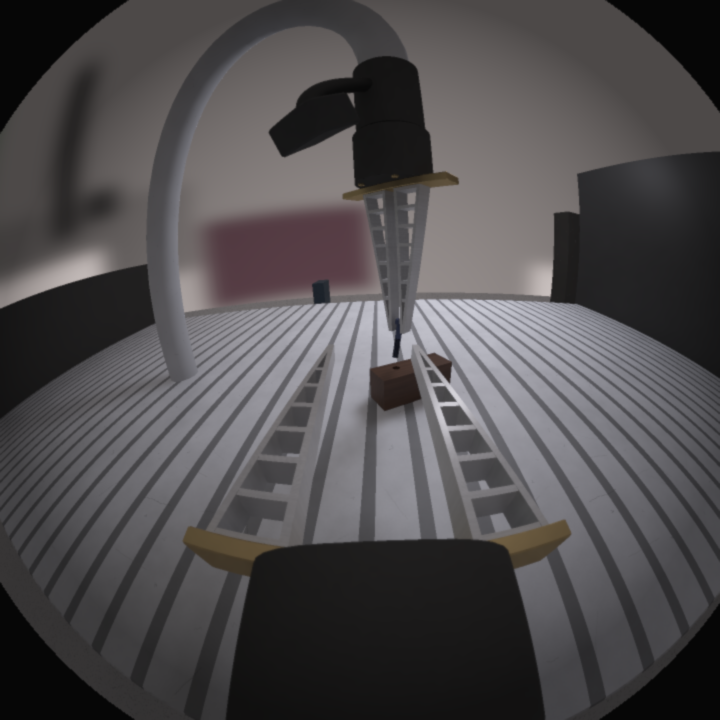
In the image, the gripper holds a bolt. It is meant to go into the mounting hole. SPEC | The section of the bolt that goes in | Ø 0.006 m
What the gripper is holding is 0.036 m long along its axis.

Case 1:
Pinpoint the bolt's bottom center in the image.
[395, 357]
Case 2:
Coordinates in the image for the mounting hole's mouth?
[396, 367]
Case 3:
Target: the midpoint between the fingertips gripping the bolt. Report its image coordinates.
[399, 330]
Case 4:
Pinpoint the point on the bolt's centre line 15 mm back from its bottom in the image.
[397, 341]
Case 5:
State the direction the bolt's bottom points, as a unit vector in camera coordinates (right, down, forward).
[-0.10, 0.92, 0.37]
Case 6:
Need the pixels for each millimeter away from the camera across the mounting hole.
0.5
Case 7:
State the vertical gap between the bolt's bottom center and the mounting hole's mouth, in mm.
11.9 mm
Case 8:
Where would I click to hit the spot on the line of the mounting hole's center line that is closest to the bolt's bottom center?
[396, 356]
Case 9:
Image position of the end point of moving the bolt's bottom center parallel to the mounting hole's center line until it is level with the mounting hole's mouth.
[395, 368]
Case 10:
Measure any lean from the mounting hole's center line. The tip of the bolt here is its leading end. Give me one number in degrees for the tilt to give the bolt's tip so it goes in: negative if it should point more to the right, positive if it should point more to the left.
-9°
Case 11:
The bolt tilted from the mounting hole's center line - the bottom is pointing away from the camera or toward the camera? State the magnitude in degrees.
toward, 2 deg
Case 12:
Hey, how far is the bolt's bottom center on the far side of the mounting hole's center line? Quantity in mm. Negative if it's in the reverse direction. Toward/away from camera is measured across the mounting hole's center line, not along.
-2.0
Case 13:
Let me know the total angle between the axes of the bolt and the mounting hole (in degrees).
9 deg
